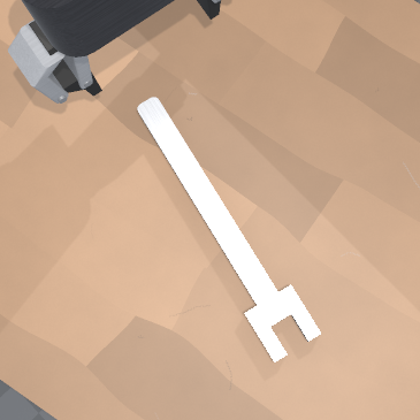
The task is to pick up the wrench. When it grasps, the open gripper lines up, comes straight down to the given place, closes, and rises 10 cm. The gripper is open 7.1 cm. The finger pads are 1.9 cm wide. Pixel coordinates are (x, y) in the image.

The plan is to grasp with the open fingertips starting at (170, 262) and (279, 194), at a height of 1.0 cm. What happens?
The fingers miss it, and close on air.
